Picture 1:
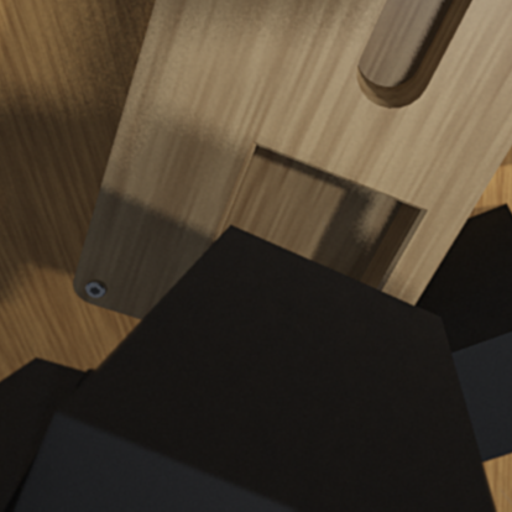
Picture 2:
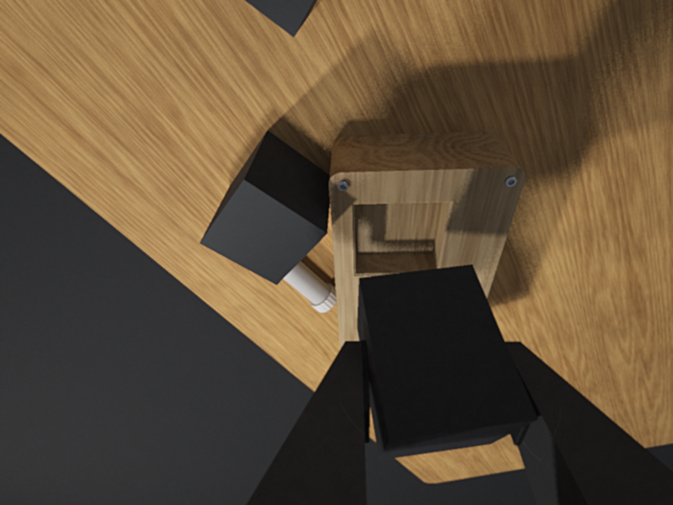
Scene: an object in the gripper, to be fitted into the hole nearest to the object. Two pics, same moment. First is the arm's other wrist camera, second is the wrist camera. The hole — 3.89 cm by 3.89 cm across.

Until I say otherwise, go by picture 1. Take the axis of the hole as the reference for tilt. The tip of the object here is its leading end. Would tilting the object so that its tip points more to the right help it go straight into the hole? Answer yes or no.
no
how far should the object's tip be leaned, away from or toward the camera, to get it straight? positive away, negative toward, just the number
-16°
